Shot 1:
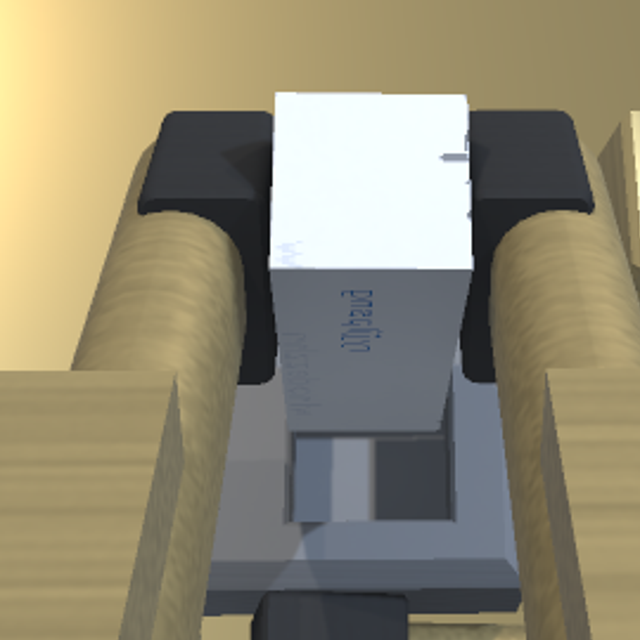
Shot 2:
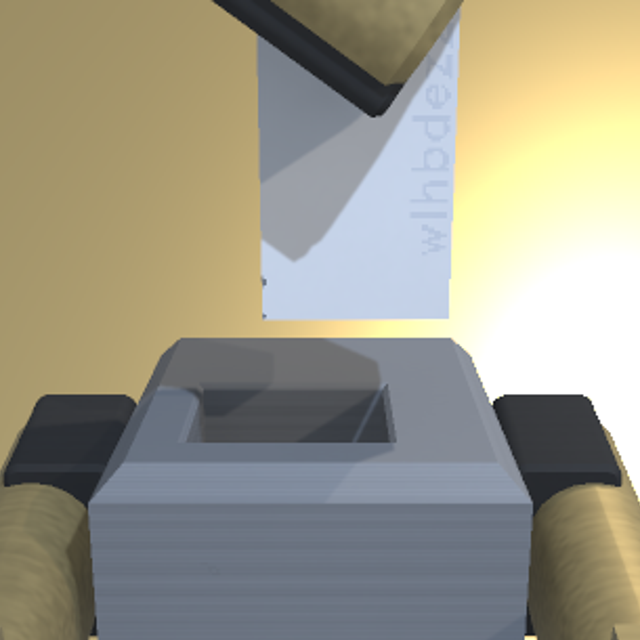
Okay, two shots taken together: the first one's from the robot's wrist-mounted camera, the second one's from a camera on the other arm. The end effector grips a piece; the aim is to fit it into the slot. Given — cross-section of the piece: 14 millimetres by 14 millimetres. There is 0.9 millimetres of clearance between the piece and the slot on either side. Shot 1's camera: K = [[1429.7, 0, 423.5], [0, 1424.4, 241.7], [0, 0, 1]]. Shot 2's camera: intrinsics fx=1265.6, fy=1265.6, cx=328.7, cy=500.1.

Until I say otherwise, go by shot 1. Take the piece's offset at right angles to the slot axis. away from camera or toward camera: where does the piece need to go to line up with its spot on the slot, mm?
toward camera, 5.2 mm
